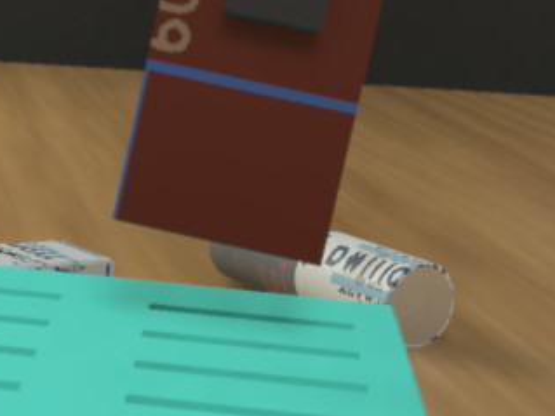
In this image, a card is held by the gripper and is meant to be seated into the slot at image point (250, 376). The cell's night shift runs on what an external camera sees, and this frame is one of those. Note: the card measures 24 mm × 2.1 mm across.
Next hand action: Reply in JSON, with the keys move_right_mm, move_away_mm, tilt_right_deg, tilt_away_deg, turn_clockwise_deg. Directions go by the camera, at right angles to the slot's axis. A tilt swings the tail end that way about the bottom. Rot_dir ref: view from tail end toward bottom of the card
{"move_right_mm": 5.2, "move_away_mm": -10.9, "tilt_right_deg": -7, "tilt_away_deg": -6, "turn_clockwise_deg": 0}
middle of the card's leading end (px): (215, 242)
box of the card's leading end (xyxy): [111, 218, 320, 266]

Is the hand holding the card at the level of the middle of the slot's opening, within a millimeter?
no
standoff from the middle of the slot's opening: 12 mm
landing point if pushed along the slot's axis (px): (205, 346)
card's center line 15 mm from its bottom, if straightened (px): (227, 111)
